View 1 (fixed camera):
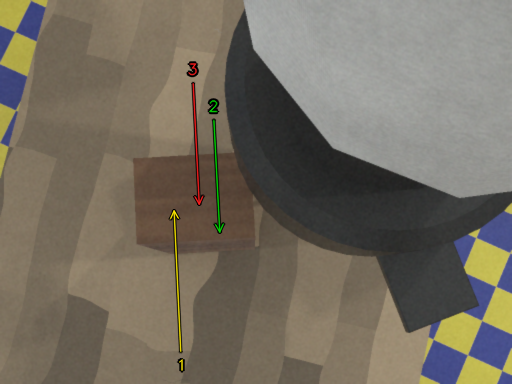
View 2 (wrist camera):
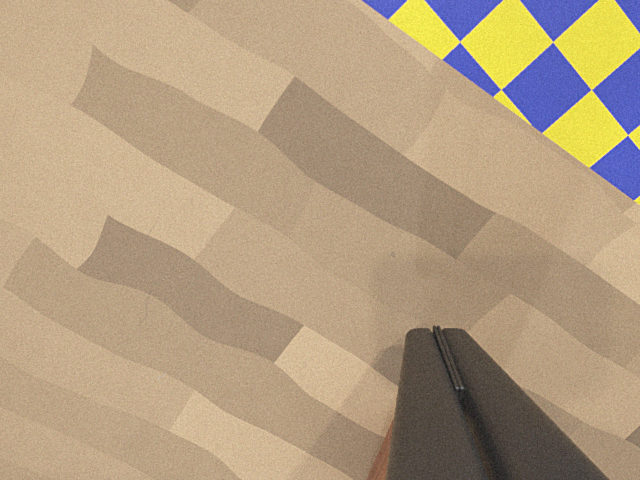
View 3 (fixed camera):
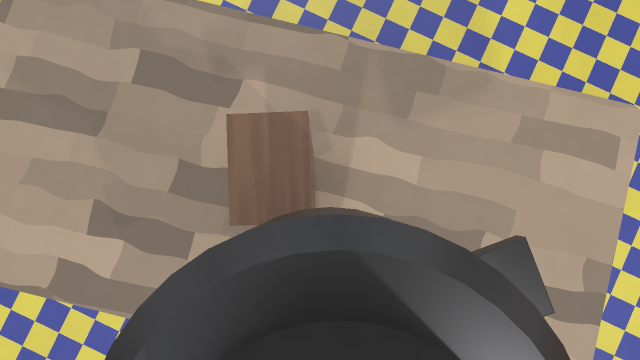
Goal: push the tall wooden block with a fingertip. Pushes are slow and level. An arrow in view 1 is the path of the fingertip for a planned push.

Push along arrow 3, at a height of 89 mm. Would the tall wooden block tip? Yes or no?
Yes
